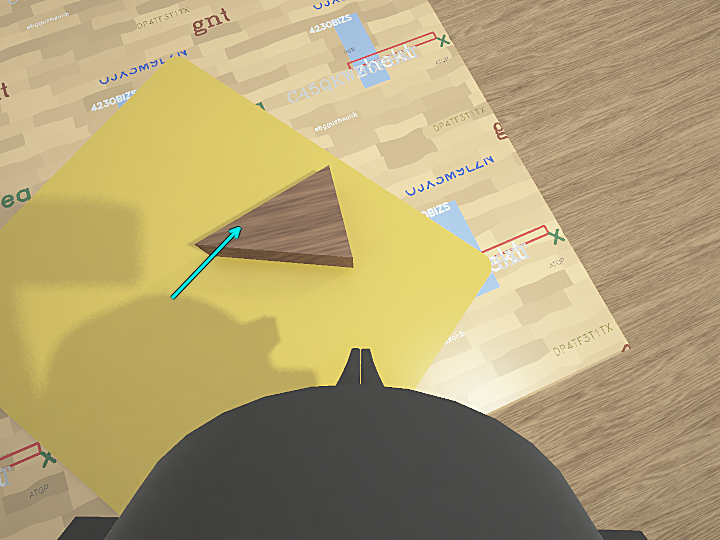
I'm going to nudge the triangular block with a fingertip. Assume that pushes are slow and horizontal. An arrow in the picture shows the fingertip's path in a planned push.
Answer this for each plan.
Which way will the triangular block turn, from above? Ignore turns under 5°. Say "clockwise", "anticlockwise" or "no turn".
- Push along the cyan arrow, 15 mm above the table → clockwise
